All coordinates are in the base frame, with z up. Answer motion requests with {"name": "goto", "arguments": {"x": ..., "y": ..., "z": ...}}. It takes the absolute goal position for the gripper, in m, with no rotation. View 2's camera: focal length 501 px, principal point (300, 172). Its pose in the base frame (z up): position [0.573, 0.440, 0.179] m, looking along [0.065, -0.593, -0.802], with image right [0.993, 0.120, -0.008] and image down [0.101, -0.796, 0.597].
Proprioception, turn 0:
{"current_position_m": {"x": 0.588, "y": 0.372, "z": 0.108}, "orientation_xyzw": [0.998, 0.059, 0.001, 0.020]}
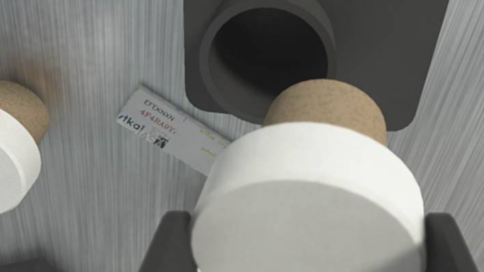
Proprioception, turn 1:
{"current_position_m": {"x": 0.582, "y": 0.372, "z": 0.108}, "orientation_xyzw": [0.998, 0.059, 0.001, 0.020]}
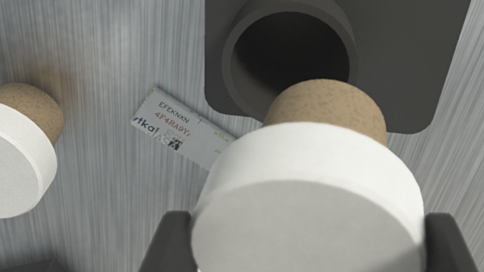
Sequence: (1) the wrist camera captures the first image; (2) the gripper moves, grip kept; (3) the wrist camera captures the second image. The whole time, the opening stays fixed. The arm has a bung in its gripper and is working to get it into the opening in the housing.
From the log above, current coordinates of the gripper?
{"x": 0.582, "y": 0.372, "z": 0.108}

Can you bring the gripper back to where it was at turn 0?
{"name": "goto", "arguments": {"x": 0.588, "y": 0.372, "z": 0.108}}
